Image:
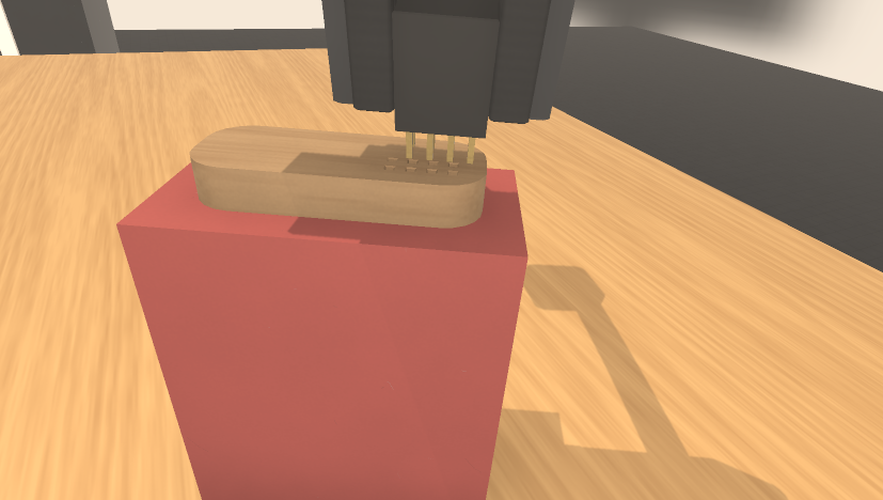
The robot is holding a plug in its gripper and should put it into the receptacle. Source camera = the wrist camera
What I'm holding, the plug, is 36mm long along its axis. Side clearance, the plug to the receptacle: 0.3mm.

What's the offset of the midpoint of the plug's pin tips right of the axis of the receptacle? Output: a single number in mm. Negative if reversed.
4

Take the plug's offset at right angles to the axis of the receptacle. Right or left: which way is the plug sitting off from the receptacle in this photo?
right

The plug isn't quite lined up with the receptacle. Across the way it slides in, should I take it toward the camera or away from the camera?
toward

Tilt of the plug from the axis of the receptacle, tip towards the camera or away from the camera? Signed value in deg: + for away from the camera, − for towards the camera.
14
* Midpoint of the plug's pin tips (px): x=440, y=153
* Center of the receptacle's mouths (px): x=422, y=166
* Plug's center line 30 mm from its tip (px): x=446, y=35
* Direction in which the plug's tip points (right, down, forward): [-0.06, 0.69, 0.72]
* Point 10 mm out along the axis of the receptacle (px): x=423, y=126

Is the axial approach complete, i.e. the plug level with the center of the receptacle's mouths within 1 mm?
Yes
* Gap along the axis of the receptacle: 1 mm
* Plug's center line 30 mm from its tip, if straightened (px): x=448, y=26
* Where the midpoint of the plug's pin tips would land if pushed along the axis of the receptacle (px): x=440, y=156
